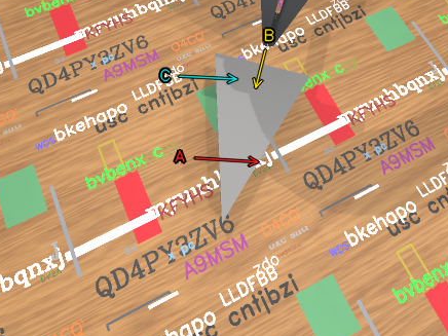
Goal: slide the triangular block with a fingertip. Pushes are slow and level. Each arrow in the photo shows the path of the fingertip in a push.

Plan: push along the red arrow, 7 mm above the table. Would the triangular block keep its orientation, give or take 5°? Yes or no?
No
